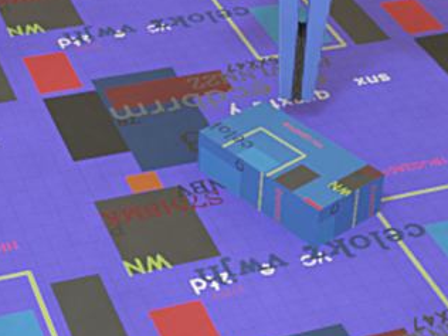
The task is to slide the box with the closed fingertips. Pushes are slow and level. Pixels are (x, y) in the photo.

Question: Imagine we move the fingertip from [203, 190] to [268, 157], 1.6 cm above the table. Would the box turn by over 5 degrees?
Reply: Yes
